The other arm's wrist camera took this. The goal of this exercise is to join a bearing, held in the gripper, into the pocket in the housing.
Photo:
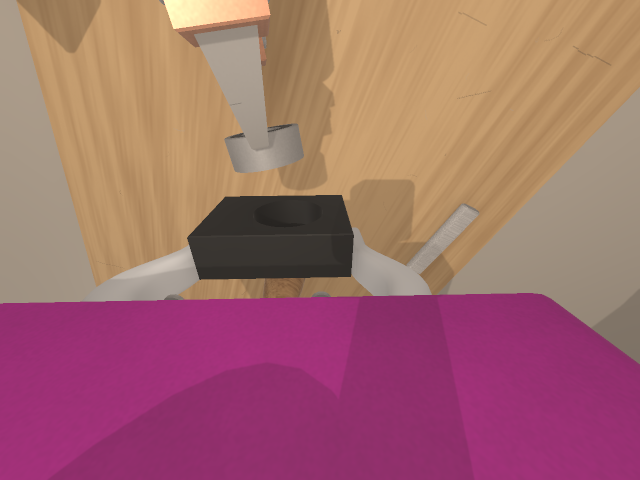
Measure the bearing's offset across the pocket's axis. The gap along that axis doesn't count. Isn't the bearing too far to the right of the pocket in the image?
No
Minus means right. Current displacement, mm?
6.0 mm
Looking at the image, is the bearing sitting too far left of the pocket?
Yes
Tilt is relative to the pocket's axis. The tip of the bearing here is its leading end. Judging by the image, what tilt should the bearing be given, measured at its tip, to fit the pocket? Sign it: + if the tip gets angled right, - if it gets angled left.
-9°
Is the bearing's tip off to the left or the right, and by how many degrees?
The right, 9°
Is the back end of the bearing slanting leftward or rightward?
It slants leftward.
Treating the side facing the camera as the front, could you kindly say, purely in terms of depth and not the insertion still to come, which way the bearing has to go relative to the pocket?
Toward the front
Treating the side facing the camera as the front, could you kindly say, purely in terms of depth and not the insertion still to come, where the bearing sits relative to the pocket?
Behind it
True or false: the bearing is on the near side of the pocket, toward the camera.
False
